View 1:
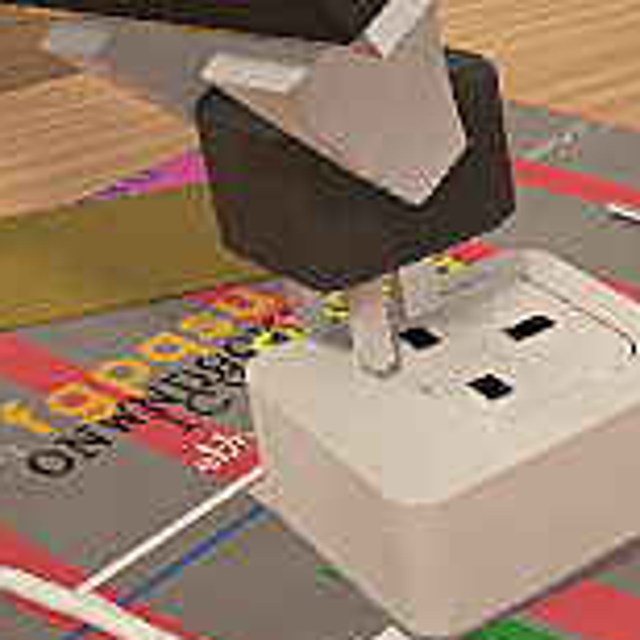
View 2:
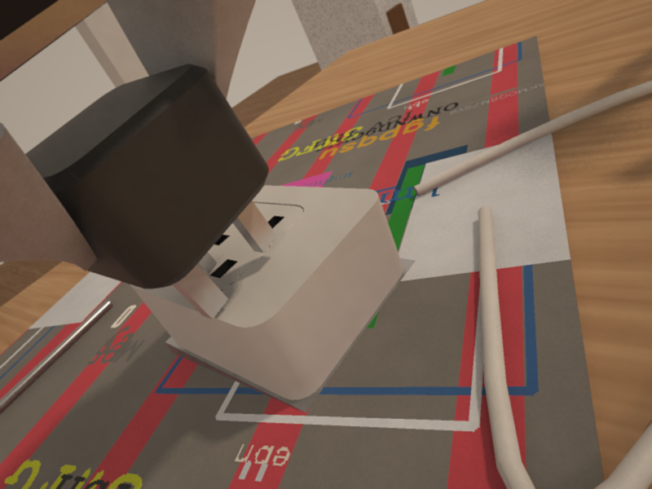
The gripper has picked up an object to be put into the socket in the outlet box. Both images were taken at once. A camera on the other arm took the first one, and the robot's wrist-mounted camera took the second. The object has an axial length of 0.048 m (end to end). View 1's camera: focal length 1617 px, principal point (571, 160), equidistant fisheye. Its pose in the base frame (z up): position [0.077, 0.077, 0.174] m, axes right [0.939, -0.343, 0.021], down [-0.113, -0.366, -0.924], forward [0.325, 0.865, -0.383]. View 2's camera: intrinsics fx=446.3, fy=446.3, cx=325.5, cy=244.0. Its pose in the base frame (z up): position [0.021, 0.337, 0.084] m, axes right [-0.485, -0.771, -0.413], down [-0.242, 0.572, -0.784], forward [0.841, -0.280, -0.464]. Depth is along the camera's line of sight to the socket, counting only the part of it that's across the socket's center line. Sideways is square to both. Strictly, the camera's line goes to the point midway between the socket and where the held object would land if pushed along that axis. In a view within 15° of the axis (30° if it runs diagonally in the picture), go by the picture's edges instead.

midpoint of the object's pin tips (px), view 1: (386, 327)
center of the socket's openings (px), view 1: (496, 342)
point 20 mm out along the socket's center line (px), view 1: (488, 245)
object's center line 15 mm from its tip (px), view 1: (372, 251)
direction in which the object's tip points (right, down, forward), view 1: [0.13, 0.94, 0.33]
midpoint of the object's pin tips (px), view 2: (221, 270)
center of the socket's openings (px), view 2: (230, 241)
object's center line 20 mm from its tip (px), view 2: (175, 217)
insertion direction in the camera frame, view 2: [0.35, 0.78, 0.52]
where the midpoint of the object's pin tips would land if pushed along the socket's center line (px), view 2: (225, 278)
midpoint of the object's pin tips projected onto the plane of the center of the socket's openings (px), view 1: (387, 340)
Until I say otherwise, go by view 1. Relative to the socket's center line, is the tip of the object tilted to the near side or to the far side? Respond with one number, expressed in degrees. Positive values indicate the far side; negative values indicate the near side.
-7
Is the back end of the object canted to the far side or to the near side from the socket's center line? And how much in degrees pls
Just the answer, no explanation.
7° to the far side
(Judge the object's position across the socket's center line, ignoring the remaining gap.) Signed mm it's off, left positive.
19.7 mm
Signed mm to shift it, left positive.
-19.7 mm
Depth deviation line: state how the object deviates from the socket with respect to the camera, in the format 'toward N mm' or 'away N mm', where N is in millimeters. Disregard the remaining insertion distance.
away 4.4 mm
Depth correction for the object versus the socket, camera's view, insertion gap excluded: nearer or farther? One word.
nearer
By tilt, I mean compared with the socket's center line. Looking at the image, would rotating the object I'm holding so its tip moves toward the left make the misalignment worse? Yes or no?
No
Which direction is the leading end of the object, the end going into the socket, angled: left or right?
right
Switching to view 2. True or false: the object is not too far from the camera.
True
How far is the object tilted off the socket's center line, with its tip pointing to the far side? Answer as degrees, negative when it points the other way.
+3
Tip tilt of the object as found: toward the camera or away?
As found, the tip is tilted 3° away from the camera.
